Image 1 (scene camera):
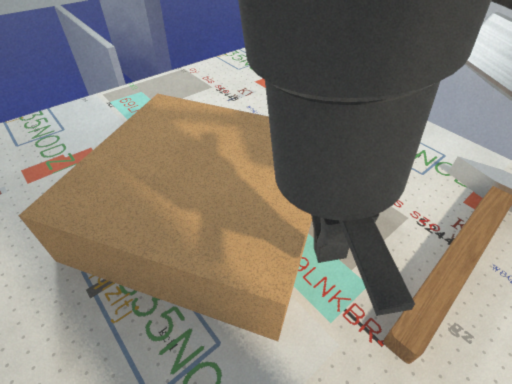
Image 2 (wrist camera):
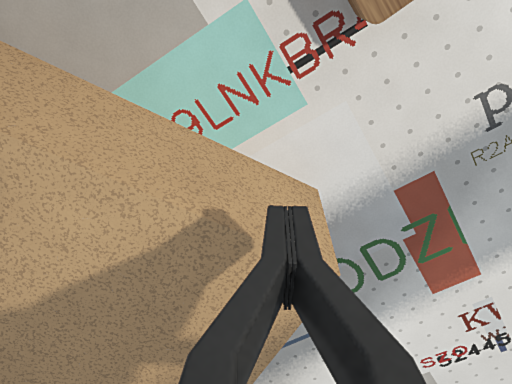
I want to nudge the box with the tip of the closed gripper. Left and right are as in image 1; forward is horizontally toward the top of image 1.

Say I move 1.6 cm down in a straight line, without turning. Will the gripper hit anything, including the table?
No
